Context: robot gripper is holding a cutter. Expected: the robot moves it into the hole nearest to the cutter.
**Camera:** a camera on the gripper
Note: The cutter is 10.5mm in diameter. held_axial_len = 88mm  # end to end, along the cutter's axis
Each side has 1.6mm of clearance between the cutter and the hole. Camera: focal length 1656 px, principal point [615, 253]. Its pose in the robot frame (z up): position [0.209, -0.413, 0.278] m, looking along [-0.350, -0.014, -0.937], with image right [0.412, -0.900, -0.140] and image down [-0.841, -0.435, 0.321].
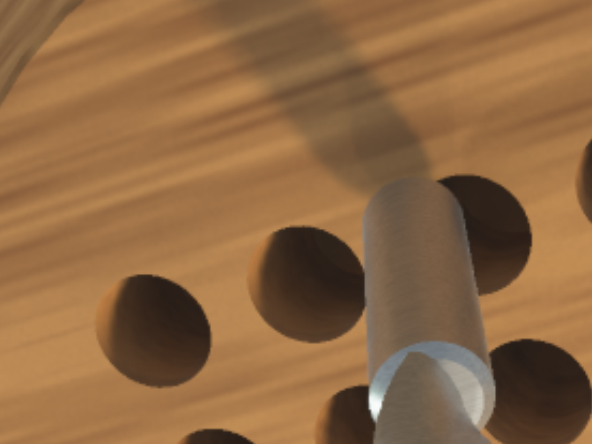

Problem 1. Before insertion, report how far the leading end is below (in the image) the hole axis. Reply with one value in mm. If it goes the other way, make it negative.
-2.6
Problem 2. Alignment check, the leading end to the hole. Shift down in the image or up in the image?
Down
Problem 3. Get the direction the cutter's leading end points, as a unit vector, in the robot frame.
[-0.04, 0.30, -0.95]
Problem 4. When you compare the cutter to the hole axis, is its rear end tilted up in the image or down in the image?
Down
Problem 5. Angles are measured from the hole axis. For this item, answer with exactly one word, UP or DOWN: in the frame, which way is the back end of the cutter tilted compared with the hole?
DOWN
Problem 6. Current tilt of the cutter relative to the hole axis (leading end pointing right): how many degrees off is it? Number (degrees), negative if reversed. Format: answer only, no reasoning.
-17
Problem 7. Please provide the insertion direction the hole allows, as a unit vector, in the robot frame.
[0.00, 0.00, -1.00]
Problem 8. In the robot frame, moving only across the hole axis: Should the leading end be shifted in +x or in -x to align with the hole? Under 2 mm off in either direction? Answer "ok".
ok
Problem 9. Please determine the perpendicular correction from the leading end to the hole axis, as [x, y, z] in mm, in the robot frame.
[-0.2, -5.7, 0.0]
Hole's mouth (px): [469, 235]
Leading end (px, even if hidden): [412, 220]
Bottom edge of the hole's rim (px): [470, 295]
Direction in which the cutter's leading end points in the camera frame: [-0.15, -0.40, 0.90]
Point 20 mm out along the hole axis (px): [421, 301]
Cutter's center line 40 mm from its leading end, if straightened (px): [287, 368]
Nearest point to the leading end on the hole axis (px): [461, 246]
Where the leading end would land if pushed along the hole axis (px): [421, 210]
